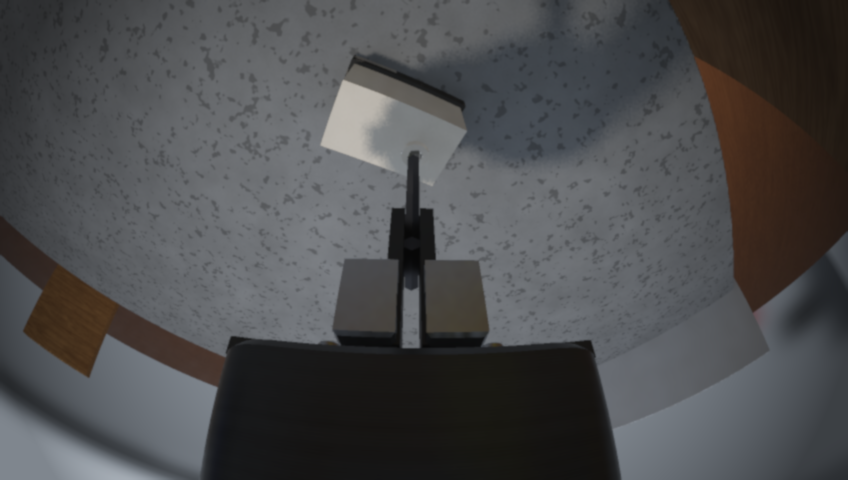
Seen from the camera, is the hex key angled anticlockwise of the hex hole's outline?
Yes
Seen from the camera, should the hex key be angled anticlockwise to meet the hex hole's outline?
No
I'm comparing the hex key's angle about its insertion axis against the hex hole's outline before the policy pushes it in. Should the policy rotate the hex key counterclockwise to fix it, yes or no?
No.
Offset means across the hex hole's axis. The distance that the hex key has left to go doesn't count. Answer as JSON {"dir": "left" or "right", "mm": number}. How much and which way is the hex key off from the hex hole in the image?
{"dir": "left", "mm": 1}
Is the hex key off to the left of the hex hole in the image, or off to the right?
It's off to the left.
